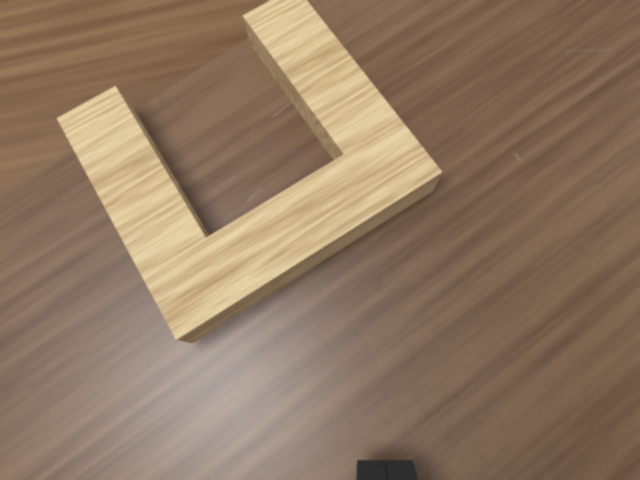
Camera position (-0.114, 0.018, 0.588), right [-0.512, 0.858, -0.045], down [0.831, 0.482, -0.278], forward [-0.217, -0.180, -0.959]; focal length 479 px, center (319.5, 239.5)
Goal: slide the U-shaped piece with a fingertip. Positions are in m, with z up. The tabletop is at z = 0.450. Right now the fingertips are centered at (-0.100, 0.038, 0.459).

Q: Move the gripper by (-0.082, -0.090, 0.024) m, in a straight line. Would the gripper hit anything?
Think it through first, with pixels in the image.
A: Path of the gripper's tip: (384, 474) to (243, 15)
Height above the table: 0.009 m to 0.033 m
Nothing is in the way.
Answer: No.
